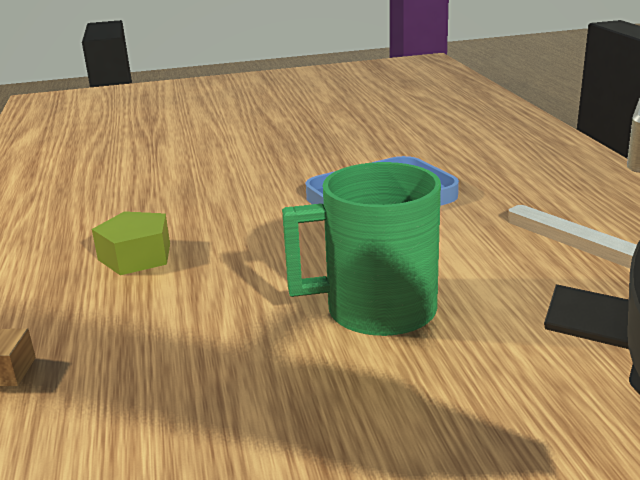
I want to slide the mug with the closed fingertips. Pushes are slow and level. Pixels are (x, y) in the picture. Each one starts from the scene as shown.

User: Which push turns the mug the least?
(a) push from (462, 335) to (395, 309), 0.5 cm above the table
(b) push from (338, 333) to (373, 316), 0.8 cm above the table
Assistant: (a)
